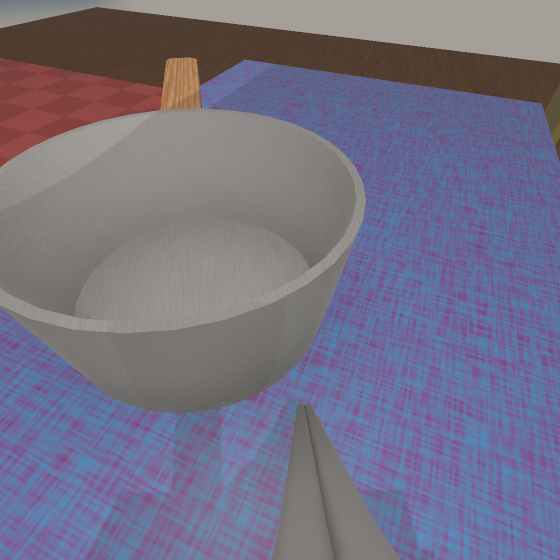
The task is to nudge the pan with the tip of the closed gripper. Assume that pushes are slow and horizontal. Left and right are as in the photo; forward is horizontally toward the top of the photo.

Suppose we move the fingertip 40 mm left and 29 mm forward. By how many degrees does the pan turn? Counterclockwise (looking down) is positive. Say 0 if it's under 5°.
-11
